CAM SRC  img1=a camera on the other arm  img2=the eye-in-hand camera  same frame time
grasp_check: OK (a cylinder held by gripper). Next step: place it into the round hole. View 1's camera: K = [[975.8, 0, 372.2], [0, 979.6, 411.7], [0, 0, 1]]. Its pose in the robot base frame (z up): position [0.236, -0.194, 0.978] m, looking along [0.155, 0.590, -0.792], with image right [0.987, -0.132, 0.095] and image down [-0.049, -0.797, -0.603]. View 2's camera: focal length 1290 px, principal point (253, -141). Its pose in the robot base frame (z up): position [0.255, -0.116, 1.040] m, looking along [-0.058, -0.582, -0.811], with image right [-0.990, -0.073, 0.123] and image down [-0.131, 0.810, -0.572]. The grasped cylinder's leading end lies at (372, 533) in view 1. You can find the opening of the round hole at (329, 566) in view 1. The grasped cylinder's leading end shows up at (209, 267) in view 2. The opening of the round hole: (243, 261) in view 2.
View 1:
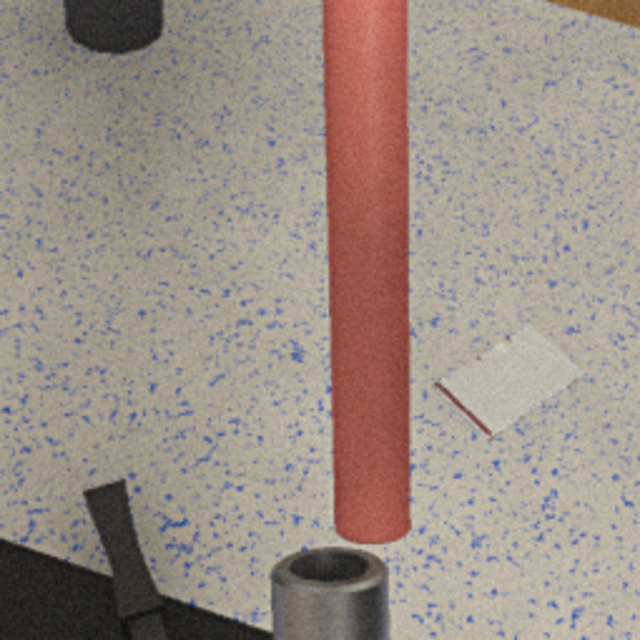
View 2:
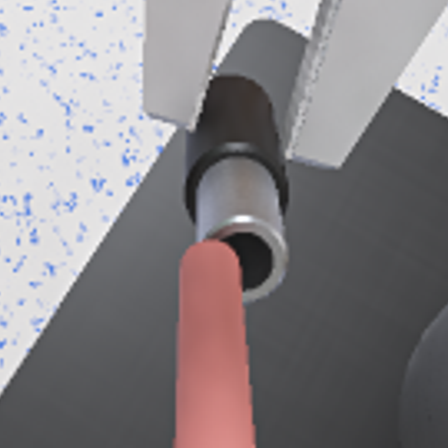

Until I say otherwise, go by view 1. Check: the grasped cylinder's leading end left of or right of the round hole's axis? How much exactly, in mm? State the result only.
Right, 3.4 mm

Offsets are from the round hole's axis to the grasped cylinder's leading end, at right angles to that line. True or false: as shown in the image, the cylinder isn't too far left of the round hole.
True
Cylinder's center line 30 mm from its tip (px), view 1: (366, 125)
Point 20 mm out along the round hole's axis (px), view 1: (323, 304)
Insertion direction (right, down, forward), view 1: [0.01, 0.98, 0.21]
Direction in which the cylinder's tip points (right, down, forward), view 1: [0.01, 0.98, 0.21]
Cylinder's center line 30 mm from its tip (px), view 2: (214, 431)
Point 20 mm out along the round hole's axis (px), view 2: (251, 357)
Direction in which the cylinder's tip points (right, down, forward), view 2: [-0.05, -0.10, 0.99]
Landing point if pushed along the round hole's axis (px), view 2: (209, 257)
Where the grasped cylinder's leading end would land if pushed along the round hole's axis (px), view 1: (373, 563)

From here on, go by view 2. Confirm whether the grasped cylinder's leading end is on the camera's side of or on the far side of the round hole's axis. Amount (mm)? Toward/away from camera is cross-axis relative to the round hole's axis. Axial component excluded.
Camera's side, 0.7 mm

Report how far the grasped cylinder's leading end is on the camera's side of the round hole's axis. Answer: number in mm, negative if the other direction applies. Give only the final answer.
0.7
